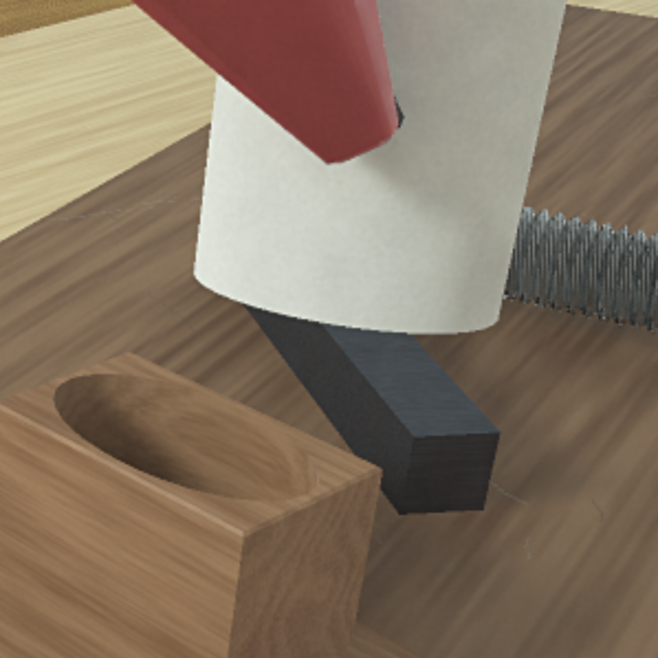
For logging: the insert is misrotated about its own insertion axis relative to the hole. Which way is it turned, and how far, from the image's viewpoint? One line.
counterclockwise 27 degrees
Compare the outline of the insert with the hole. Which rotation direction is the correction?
Clockwise
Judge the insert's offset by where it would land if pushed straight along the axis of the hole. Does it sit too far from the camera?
Yes.
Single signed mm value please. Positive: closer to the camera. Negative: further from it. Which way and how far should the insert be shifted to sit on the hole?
10.2
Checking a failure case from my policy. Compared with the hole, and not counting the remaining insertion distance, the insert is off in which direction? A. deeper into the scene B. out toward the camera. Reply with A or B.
A
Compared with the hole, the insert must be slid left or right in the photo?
Left
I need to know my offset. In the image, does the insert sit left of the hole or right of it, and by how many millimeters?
Right of it, 16.0 mm
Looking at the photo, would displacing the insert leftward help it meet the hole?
Yes
